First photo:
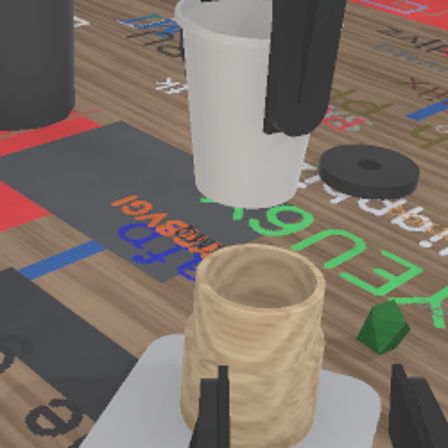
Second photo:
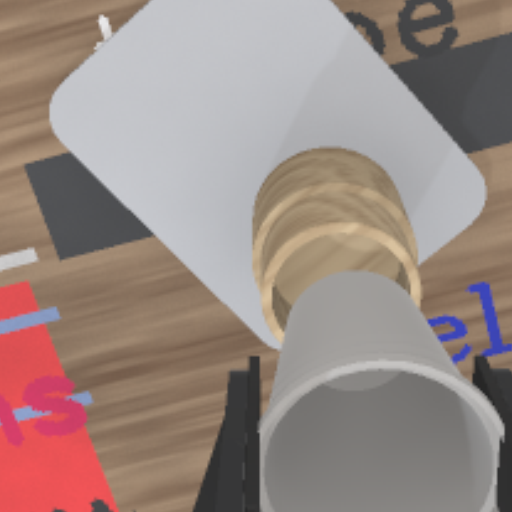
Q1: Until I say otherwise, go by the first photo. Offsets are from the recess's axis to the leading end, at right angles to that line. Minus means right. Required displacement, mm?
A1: -6.1 mm

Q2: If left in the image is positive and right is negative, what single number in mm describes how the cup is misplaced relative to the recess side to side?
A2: +6.1 mm

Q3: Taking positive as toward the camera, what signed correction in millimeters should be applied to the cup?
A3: -4.3 mm

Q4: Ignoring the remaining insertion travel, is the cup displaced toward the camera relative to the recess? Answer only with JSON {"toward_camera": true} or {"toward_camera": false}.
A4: {"toward_camera": true}
